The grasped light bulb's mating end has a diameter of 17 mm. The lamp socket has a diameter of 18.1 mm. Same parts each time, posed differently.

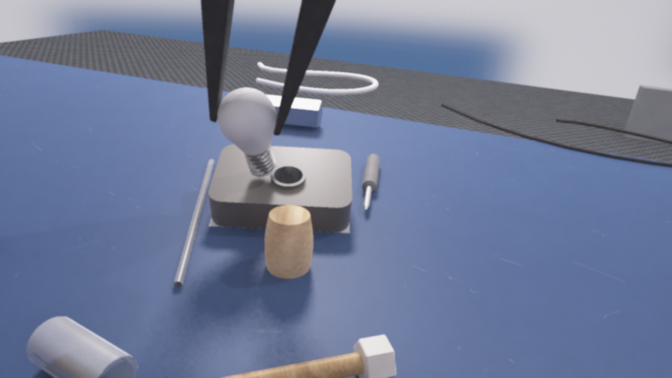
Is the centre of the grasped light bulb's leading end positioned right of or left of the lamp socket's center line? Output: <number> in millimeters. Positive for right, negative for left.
-15.2
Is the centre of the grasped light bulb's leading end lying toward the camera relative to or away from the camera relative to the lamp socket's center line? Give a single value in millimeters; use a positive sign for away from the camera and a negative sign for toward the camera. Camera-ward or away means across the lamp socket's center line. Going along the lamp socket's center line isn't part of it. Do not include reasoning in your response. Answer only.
2.6
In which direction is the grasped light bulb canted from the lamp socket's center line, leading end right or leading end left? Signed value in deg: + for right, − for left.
12.3
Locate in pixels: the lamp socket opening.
(288, 174)
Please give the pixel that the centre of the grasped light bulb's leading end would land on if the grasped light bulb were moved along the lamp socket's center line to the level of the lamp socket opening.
(263, 172)

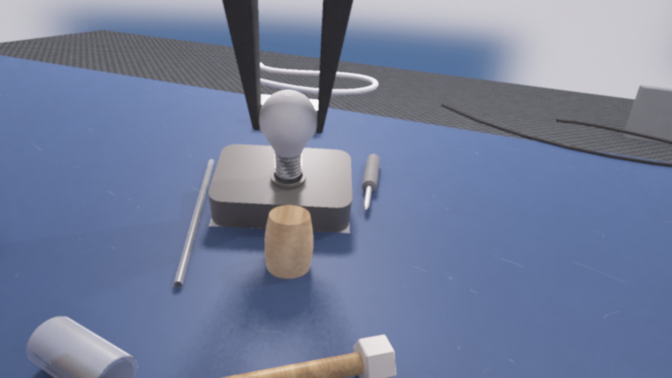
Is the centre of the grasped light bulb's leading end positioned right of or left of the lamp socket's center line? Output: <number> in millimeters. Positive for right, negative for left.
0.0
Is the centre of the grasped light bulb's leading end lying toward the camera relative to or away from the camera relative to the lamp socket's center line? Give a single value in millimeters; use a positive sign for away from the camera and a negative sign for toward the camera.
0.0
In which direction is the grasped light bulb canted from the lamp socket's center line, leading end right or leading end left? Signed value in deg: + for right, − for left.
0.0
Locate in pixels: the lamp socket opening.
(288, 174)
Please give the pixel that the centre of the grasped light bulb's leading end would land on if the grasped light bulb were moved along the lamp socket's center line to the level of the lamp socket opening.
(288, 174)

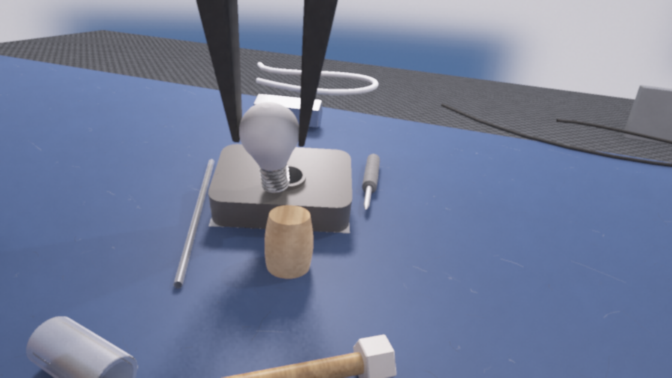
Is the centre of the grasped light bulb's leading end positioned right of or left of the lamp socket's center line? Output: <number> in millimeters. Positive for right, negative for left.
-7.8
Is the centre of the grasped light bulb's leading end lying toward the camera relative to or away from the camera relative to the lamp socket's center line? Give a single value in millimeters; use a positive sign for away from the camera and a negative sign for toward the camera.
-10.5
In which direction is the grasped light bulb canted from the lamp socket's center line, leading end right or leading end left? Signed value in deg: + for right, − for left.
4.1
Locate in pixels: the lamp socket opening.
(288, 174)
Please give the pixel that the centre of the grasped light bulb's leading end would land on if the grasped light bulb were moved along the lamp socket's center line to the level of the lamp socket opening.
(275, 185)

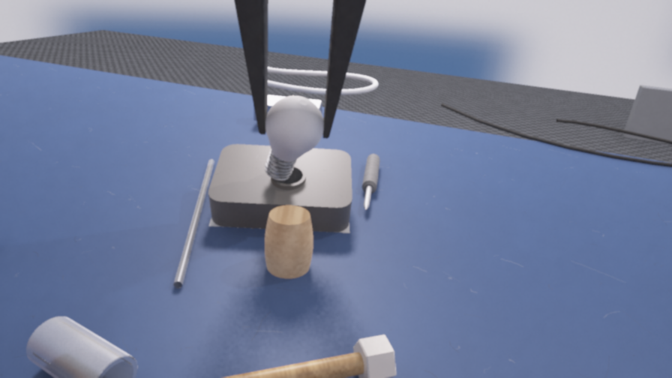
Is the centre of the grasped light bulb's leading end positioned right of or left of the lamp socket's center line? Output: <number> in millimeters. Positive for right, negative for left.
-6.6
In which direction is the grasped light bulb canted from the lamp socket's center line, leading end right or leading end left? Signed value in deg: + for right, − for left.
-15.8
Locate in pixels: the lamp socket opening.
(288, 174)
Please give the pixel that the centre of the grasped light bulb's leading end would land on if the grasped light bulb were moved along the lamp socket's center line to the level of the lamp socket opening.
(277, 174)

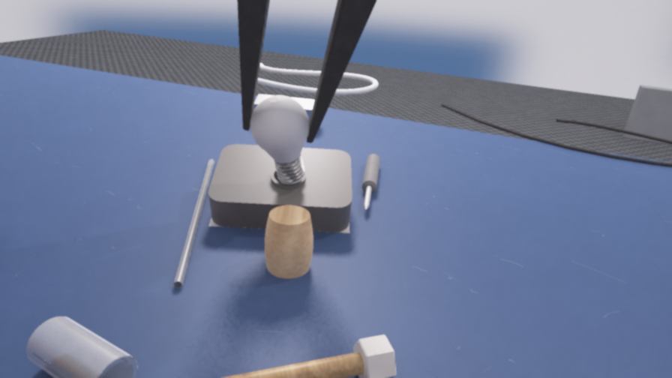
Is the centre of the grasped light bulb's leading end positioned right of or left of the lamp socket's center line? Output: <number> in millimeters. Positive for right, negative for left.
2.2
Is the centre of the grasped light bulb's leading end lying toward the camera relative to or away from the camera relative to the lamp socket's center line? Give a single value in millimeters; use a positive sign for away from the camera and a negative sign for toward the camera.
-4.1
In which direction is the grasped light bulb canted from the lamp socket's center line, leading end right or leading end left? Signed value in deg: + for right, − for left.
10.7
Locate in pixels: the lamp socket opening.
(288, 174)
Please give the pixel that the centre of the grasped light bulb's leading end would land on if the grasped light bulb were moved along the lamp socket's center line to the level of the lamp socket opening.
(291, 178)

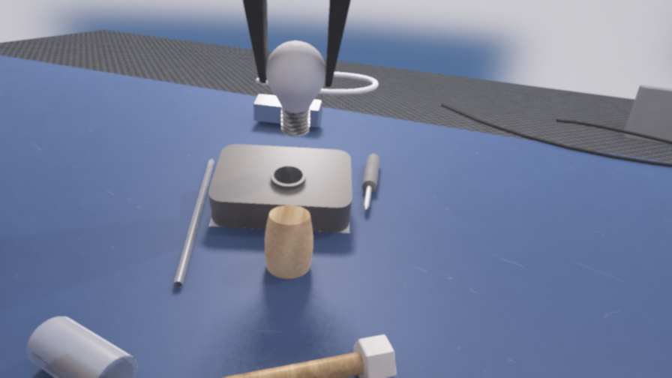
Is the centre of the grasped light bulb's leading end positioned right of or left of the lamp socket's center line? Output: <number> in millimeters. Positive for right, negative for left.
4.1
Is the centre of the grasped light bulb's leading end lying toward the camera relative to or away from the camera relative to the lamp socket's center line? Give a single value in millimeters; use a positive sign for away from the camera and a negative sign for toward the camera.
9.1
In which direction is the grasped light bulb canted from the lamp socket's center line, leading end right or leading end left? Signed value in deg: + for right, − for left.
0.0
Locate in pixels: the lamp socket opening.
(288, 174)
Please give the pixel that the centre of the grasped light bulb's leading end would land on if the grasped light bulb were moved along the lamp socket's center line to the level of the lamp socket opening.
(294, 166)

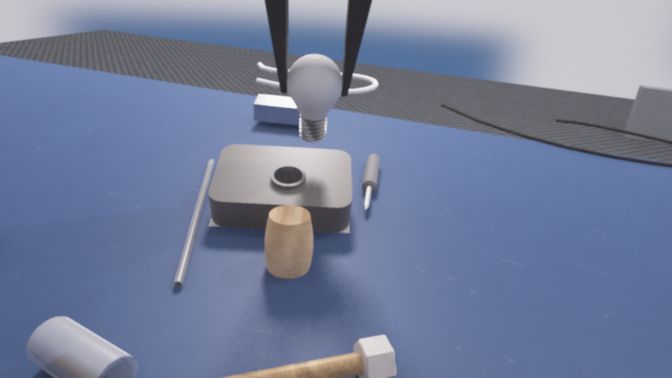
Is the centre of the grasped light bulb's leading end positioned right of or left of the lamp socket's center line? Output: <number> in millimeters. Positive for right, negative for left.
14.7
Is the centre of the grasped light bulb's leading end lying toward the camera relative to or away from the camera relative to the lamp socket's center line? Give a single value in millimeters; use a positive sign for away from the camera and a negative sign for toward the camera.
22.4
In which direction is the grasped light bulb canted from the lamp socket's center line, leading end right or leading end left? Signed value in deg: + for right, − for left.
0.2
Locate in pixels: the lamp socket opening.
(288, 174)
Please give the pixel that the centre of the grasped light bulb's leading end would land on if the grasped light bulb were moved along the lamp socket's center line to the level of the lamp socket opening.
(311, 154)

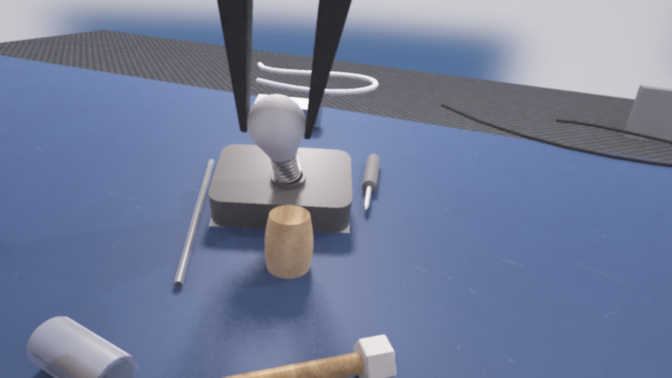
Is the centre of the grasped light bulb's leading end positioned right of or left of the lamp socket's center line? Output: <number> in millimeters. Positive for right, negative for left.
-0.3
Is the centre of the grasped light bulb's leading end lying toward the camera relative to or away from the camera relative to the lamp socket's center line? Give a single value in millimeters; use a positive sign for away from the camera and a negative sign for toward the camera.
-2.0
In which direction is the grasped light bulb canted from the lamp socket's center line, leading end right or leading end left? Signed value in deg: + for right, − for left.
9.8
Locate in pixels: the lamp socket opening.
(288, 174)
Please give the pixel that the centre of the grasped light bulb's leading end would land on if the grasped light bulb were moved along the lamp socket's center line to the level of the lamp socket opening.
(287, 176)
